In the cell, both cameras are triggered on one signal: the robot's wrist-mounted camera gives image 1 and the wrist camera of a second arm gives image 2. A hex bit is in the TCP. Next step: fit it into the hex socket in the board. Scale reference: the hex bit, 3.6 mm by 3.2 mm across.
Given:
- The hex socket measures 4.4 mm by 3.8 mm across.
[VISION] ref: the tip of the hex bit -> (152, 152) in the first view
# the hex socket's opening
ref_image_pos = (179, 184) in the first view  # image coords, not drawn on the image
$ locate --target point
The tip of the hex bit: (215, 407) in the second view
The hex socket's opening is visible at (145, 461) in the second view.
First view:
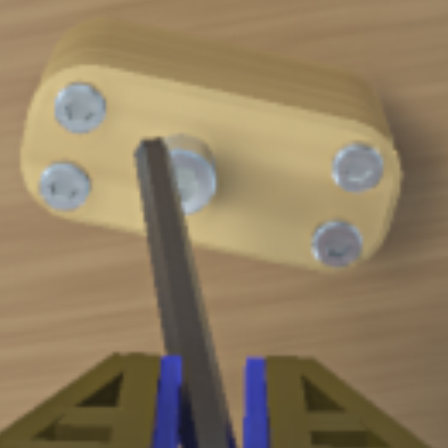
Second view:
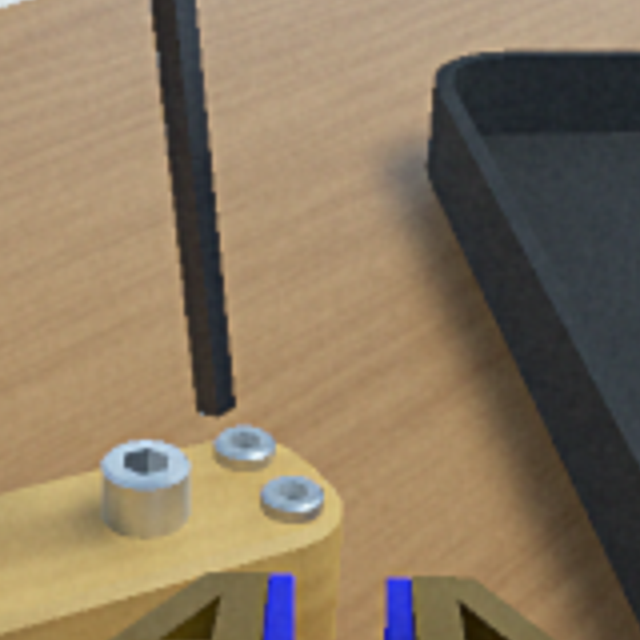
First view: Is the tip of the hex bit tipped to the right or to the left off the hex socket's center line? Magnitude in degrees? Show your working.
Tip at (152, 152)
50 mm back along its center line: (202, 412)
If it were straight, that would be at (114, 399)
The difference has a component of 88.3 px to the right
At about 14.91 px/mm, that's 88.3 / 14.91 = 5.9 mm
Its rear end leans asin(5.9 / 50) = 7° that way, so its tip points to the left
So: Left, 7°
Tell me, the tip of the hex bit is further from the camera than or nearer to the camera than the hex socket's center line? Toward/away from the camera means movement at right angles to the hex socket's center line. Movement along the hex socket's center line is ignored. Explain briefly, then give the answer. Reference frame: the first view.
The first view: tip at (152, 152), hex socket at (179, 184)
The second view: tip at (215, 407), hex socket at (145, 461)
Let g be the gap along the axis, d the offset away from the first view's camera, and s the offset to the right in the first view
s ≈ -3.2 mm
In the first view it looks -2.9 mm out along the axis: 0.35 g + 0.94 d + 0.03 s = -2.9
In the second view it looks 4.4 mm out along the axis: 0.84 g + 0.47 d - 0.27 s = 4.4
Solving: g = 7.4 mm, d = -5.7 mm
So: Nearer
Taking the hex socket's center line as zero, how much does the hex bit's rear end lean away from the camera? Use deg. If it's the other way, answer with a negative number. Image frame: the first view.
0
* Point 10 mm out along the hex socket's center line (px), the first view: (176, 219)
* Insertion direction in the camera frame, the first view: [0.00, -0.36, 0.93]
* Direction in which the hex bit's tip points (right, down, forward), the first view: [-0.11, -0.38, 0.92]
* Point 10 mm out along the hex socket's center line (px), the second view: (145, 358)
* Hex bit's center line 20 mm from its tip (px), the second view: (192, 188)
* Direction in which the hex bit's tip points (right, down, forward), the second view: [0.05, 0.83, 0.55]
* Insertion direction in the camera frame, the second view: [-0.06, 0.87, 0.50]
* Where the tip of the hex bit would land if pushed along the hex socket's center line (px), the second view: (213, 483)
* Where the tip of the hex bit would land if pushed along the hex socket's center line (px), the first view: (155, 128)
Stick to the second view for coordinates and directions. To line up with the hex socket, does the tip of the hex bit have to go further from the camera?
Yes
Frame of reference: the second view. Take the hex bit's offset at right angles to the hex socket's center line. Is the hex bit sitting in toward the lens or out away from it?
in
